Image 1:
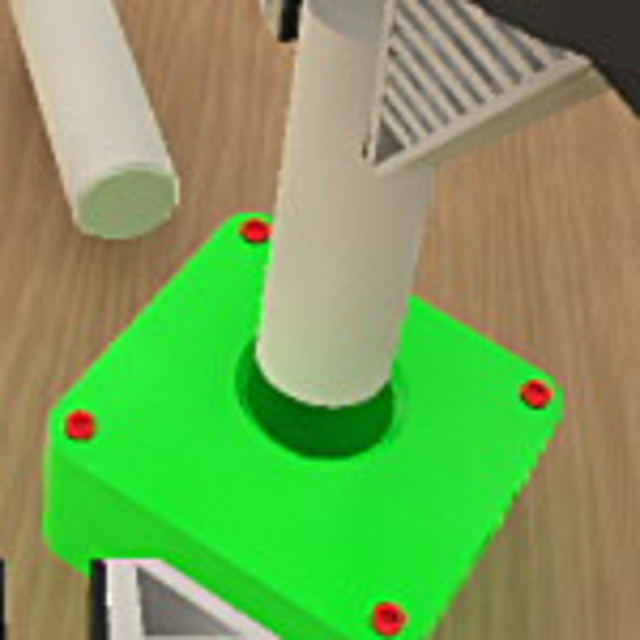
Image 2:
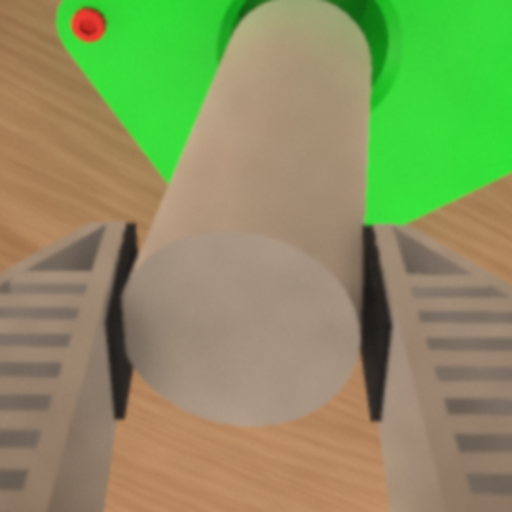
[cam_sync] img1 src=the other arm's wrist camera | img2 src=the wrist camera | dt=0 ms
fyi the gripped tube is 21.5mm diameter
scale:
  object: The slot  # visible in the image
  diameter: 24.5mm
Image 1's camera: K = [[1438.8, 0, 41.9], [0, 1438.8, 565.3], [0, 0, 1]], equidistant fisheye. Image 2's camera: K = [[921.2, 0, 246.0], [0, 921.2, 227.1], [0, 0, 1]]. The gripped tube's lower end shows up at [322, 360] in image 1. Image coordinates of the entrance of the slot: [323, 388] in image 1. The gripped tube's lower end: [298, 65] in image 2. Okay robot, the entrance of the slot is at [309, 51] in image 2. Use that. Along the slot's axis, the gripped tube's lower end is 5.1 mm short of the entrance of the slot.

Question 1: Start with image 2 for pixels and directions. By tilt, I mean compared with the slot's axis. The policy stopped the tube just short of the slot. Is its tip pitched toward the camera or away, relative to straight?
Its tip is pitched away from the camera.
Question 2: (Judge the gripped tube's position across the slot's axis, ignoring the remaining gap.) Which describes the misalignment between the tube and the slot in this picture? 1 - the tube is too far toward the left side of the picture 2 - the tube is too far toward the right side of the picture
1
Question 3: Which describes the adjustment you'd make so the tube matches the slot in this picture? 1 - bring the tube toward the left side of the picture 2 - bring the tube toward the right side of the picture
2
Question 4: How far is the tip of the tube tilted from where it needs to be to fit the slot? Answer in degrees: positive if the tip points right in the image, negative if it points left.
+6.8°
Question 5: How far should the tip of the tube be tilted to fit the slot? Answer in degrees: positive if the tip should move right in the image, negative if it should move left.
-6.8°
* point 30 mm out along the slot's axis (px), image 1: [359, 265]
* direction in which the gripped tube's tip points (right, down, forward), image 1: [0.01, 0.58, 0.81]
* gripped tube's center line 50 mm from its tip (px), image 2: [258, 242]
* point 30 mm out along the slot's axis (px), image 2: [321, 141]
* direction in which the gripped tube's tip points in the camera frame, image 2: [0.13, -0.51, 0.85]
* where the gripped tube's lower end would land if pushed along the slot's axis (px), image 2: [297, 52]
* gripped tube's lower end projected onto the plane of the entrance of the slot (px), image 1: [317, 379]
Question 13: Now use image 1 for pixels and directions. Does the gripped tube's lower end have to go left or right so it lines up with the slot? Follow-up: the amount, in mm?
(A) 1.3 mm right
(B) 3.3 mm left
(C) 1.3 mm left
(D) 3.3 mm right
A
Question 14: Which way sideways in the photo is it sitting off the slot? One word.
left
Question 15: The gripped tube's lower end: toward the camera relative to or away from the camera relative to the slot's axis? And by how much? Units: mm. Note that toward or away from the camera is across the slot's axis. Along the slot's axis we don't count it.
away, 1.4 mm
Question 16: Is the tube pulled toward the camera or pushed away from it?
pushed
